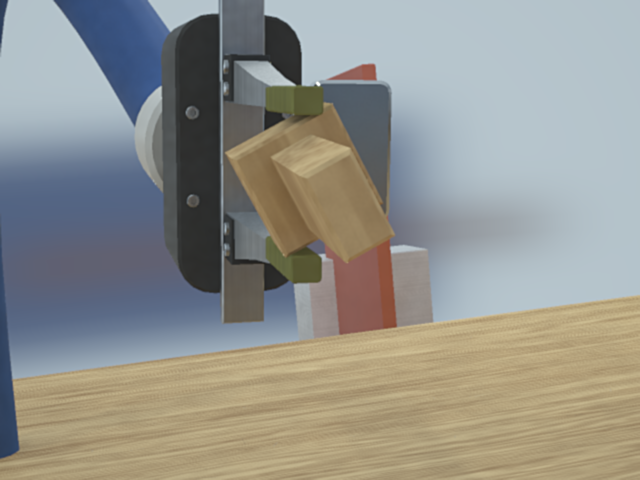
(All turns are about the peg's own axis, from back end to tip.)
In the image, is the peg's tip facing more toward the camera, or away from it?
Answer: toward

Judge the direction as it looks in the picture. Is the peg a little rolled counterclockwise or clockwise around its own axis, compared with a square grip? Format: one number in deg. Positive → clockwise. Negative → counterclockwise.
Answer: -28
